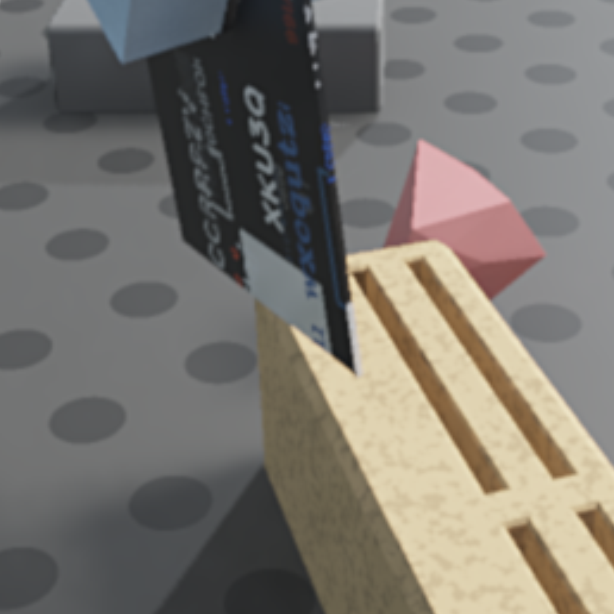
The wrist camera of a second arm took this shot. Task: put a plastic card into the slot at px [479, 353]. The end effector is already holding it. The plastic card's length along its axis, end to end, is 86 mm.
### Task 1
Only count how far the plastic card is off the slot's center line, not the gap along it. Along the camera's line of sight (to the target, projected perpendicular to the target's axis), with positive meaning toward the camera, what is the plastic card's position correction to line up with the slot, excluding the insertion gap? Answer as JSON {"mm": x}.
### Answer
{"mm": 7}

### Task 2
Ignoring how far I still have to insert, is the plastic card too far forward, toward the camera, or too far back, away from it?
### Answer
It's too far back.

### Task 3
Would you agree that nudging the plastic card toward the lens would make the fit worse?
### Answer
No

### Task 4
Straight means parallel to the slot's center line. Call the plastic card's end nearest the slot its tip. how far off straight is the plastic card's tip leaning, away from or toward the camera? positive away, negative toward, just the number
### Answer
-3°

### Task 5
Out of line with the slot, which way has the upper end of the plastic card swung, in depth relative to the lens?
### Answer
Away from the lens

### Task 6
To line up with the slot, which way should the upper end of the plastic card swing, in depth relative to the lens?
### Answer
Toward the lens

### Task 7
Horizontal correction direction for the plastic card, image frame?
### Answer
right

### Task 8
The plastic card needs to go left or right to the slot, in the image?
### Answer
Right

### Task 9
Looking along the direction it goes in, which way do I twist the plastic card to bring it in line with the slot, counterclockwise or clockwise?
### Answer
Twist it 14° clockwise.

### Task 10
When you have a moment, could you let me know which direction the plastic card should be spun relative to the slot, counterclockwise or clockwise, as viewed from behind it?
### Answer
Clockwise

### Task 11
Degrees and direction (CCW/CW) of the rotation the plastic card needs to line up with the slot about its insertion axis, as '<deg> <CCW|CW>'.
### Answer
14 CW

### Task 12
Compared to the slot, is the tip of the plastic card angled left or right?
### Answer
Right.
